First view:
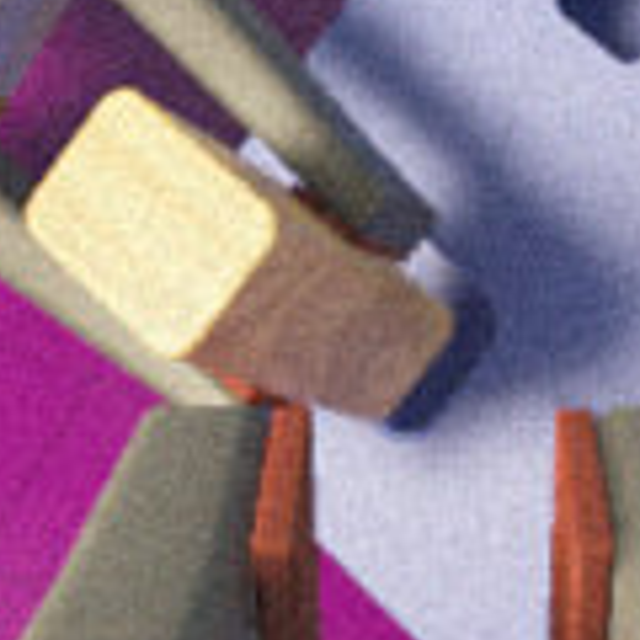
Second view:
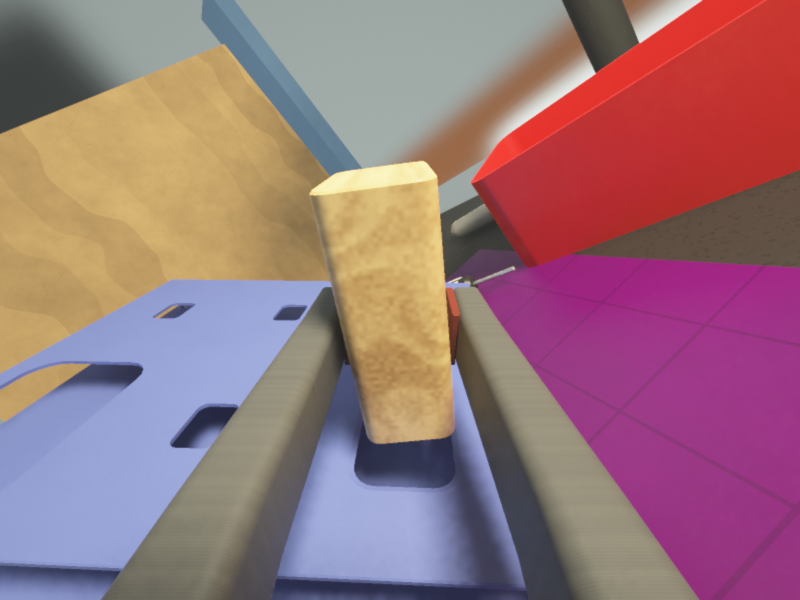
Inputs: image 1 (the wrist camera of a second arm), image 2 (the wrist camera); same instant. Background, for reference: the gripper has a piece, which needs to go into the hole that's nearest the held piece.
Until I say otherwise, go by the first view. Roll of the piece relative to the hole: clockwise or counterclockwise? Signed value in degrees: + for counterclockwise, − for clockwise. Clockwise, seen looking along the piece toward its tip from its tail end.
2.4

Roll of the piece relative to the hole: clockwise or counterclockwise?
Counterclockwise

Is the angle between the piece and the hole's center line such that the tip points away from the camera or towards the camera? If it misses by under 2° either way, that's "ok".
ok

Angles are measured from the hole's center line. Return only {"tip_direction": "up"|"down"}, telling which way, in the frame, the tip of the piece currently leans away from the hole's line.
{"tip_direction": "down"}

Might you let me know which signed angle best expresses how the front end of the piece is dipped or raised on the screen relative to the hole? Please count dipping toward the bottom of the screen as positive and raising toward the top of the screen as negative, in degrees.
+7.3°
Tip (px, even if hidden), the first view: (347, 316)
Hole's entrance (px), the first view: (381, 313)
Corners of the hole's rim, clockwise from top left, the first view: (355, 178), (510, 318), (408, 449), (260, 308)
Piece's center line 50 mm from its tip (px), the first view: (215, 253)
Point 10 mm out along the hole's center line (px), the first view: (357, 309)
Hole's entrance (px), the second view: (405, 430)
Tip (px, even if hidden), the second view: (409, 396)
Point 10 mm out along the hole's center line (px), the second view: (405, 407)
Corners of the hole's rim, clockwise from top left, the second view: (368, 389), (446, 391), (458, 487), (349, 483)
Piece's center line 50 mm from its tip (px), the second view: (388, 255)
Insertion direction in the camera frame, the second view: [0.00, 0.91, 0.41]
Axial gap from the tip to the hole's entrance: 14.0 mm
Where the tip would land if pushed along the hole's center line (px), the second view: (409, 427)
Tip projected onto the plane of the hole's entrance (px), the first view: (381, 322)
